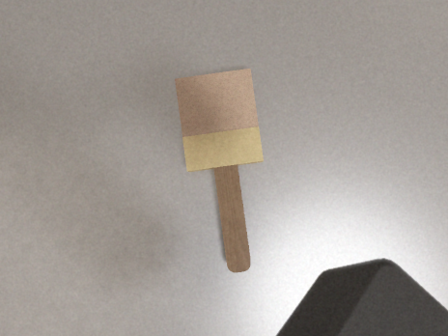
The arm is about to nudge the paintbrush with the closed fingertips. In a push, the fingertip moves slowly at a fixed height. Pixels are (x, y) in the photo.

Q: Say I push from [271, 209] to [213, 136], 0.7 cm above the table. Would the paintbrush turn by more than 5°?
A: No.
